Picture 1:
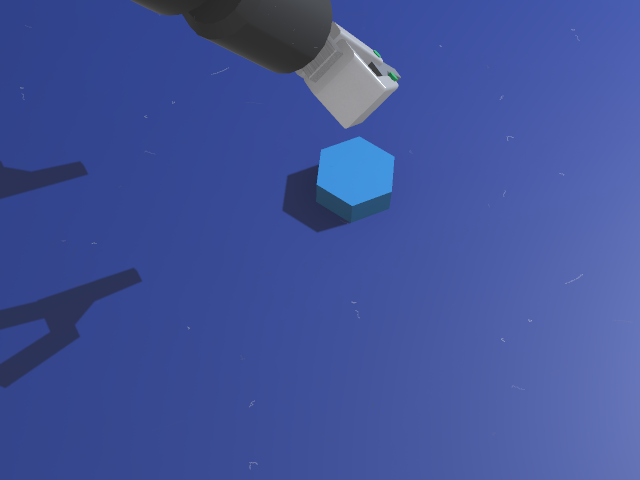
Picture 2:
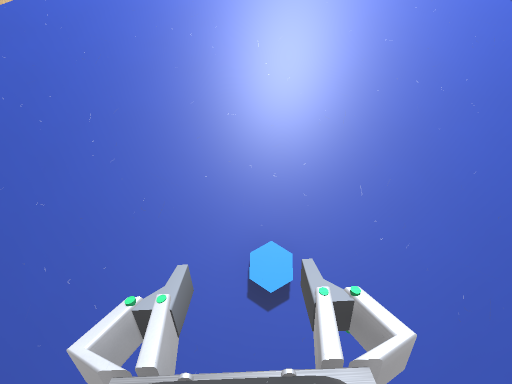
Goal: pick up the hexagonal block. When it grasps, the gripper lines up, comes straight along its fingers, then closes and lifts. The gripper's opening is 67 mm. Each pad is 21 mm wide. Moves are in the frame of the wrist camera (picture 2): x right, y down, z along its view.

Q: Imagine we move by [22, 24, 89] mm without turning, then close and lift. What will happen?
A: It's held firmly, and lifts cleanly.

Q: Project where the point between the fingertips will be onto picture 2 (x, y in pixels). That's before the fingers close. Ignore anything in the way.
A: [271, 266]

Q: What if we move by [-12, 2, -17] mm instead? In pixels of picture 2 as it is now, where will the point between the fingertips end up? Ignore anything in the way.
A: [222, 290]

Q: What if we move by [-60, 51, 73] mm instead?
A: [184, 300]

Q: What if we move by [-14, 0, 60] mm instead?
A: [233, 249]

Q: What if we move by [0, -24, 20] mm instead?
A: [247, 229]

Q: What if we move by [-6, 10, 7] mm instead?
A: [236, 286]

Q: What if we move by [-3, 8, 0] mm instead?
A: [240, 288]

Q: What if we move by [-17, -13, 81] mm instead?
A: [232, 230]

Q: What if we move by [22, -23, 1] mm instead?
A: [281, 237]
